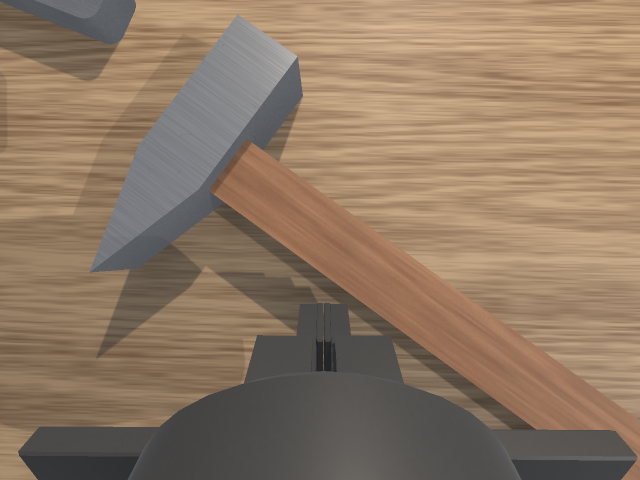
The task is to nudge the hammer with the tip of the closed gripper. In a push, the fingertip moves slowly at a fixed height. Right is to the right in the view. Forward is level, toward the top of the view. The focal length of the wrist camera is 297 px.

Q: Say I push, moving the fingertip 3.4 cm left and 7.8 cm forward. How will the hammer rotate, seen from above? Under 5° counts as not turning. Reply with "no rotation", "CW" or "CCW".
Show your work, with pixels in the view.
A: The push goes from (323, 319) to (233, 112).
In the view, it goes mostly up.
The center of mass is at (234, 160).
The push's line passes right of the center of mass.
Pushing up, right of the center of mass, turns it counterclockwise.
Answer: CCW

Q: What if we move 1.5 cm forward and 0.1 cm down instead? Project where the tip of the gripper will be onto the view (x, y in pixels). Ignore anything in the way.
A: (323, 278)

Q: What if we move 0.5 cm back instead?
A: (323, 334)
